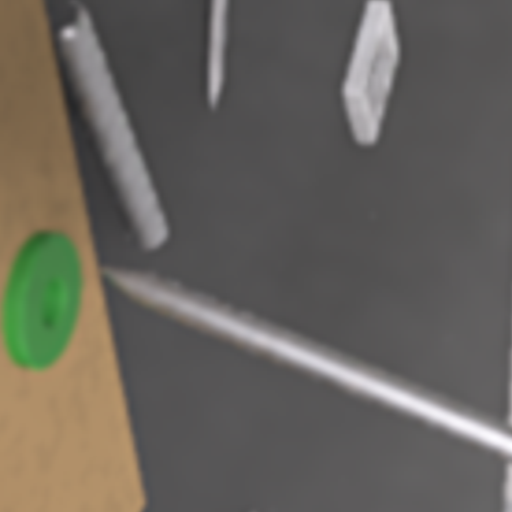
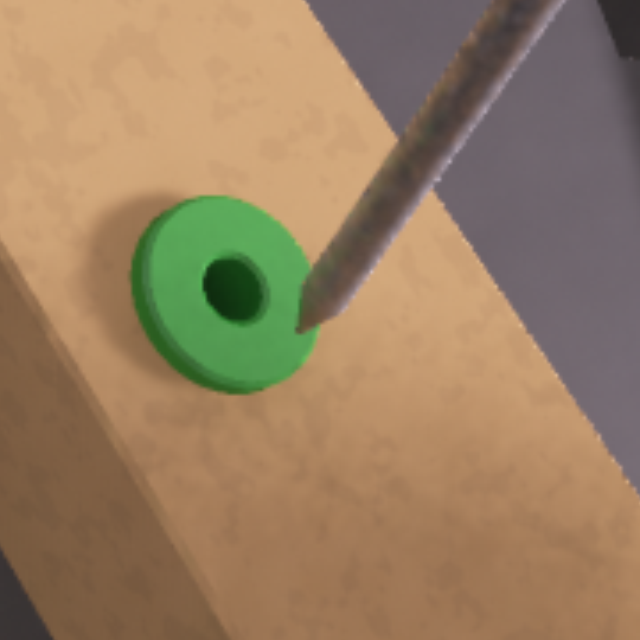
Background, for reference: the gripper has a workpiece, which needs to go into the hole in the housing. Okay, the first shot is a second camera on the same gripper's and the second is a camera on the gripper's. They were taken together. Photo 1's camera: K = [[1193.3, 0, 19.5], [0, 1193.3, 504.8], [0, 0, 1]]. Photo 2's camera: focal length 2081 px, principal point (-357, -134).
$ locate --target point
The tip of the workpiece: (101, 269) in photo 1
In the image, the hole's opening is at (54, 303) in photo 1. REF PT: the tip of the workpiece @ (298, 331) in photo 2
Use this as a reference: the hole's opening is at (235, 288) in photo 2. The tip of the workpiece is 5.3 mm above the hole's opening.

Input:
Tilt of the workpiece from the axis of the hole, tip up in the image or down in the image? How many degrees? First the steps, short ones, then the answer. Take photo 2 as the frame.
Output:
Tip at (298, 331)
30 mm back along its center line: (486, 59)
If it were straight, that would be at (591, 199)
The difference has a component of 172.3 px up in the image
At about 18.87 px/mm, that's 172.3 / 18.87 = 9.1 mm
Its tail end leans asin(9.1 / 30) = 18° that way, so its tip points down in the image
=> down, 18°
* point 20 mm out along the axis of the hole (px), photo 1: (246, 335)
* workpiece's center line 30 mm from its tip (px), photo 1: (398, 396)
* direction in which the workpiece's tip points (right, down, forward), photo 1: [-0.89, -0.42, 0.19]
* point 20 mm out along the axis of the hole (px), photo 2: (399, 204)
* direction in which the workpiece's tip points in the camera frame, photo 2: [-0.13, 0.68, 0.73]
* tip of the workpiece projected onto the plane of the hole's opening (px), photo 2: (257, 350)
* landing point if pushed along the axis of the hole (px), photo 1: (51, 261)
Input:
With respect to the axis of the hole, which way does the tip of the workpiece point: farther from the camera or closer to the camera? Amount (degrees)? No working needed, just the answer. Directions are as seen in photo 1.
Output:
closer, 11°
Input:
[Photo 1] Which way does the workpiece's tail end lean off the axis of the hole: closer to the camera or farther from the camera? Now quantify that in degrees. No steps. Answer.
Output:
farther, 11°
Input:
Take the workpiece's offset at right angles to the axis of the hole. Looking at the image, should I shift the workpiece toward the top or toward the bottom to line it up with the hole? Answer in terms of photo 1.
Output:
Shift it toward the bottom of the image.
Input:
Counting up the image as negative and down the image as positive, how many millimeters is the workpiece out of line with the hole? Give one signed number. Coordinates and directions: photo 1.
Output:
-3.9 mm
